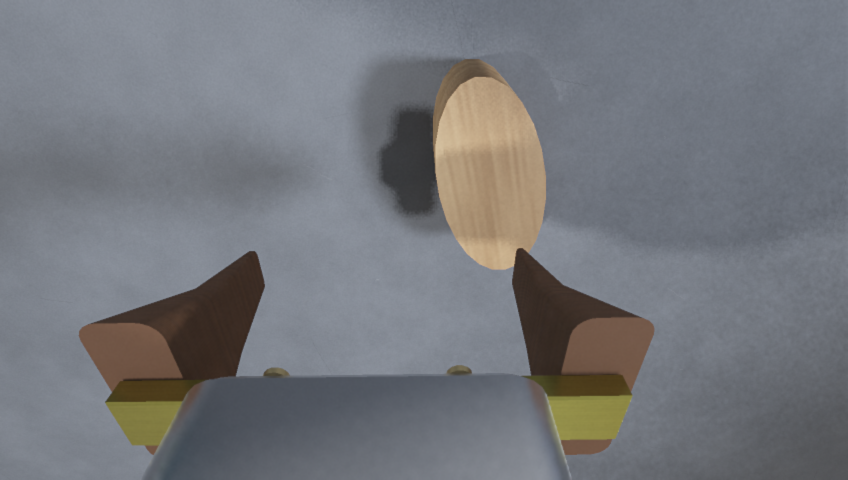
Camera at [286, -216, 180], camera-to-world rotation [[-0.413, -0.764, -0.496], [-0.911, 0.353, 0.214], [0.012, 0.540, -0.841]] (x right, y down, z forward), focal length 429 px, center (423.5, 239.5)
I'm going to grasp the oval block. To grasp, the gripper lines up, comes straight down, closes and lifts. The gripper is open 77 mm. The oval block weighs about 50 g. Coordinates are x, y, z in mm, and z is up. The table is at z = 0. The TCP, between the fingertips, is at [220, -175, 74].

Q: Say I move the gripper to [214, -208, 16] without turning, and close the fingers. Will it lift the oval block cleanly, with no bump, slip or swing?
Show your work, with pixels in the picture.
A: Open fingertips: [379, 166] and [567, 164]
Their height above the table: 16 mm
Way in: clear.
The fingers overlap it by 16 mm from their tips.
Width at the pads: 41 mm
Once gripped, the pads press on it head-on.
Weight: about 50 g
Center of mass: [486, 168], 2 mm horizontally from the middle of where it's gripped
The pads can hold that.
Answer: Yes
